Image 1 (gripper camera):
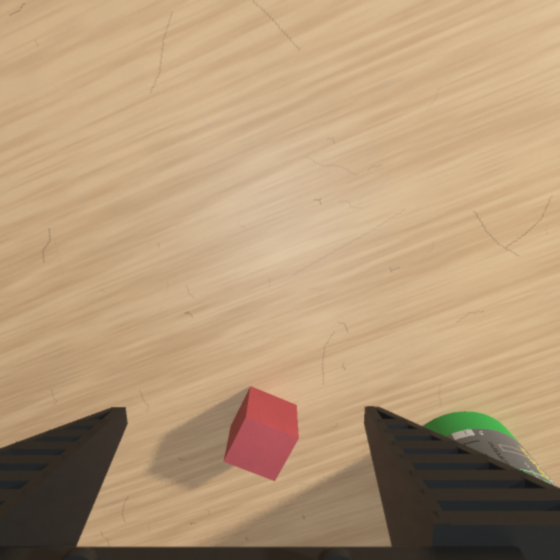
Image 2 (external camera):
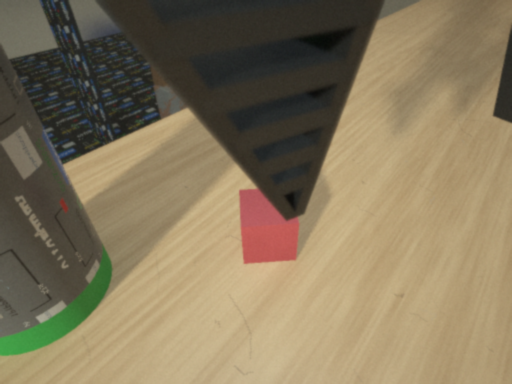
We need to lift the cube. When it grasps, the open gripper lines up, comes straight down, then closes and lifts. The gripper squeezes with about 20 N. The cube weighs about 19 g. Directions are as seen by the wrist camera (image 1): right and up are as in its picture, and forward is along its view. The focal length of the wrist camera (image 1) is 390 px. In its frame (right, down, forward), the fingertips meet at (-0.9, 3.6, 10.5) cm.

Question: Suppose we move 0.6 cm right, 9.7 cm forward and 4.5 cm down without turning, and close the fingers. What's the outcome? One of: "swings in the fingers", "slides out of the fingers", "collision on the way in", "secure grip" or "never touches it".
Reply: secure grip

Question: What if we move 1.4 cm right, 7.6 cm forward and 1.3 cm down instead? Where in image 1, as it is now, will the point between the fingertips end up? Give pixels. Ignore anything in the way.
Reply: (289, 387)

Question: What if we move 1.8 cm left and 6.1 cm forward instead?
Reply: (215, 365)

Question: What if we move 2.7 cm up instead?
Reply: (245, 315)

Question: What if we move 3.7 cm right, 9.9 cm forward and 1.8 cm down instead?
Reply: (333, 383)
